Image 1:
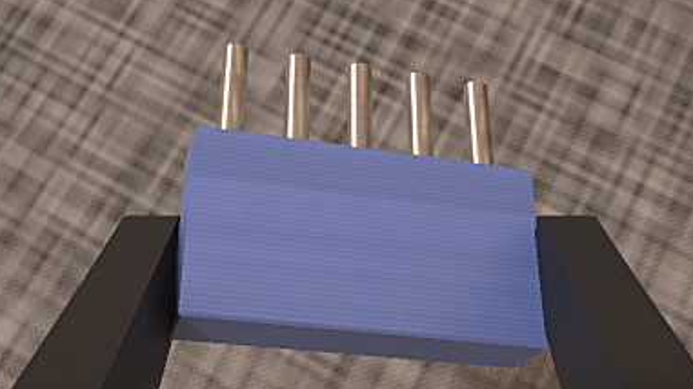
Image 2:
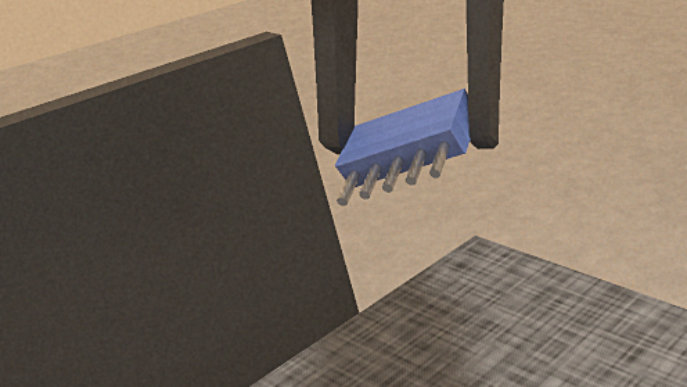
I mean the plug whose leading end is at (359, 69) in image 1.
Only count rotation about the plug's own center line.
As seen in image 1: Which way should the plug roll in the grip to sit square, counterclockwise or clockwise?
Counterclockwise
